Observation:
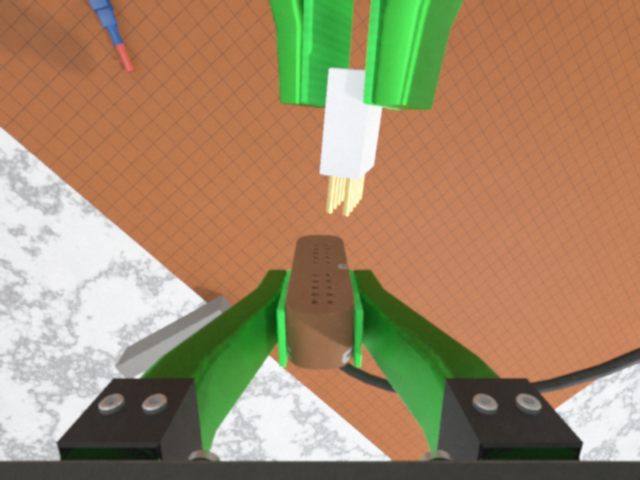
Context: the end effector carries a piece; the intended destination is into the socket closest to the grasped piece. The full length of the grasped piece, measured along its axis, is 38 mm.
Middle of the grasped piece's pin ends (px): [345, 204]
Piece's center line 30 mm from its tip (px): [357, 105]
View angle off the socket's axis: 63°
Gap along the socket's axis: 0.0294 m
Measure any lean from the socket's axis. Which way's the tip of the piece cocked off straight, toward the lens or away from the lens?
Away
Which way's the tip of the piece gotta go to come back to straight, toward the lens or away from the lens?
Toward
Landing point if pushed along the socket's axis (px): [342, 286]
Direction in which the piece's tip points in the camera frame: [-0.09, 0.92, 0.37]
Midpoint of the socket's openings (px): [322, 286]
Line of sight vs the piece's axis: 74°
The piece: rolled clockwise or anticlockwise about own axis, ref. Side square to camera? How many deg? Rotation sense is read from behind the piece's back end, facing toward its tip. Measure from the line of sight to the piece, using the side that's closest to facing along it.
Clockwise, 11°
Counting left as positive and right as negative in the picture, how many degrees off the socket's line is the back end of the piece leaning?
-5°
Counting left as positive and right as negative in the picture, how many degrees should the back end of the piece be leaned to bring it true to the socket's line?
5°
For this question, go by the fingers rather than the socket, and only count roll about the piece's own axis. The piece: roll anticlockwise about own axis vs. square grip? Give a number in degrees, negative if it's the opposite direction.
+19
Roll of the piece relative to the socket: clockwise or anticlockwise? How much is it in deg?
Clockwise, 16°
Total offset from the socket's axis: 0.0070 m
